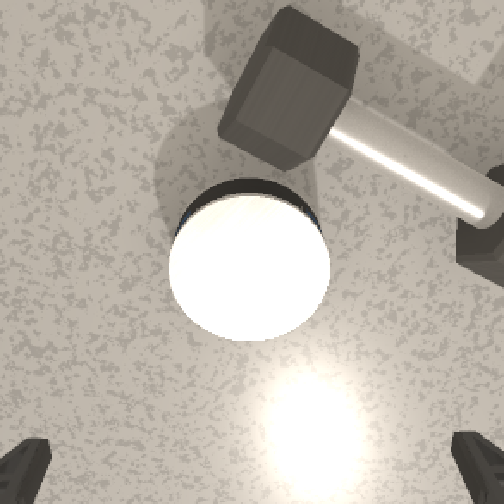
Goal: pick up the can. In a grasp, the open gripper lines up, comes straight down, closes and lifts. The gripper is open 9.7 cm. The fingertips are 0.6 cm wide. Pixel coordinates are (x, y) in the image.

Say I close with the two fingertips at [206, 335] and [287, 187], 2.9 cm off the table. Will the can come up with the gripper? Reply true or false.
true
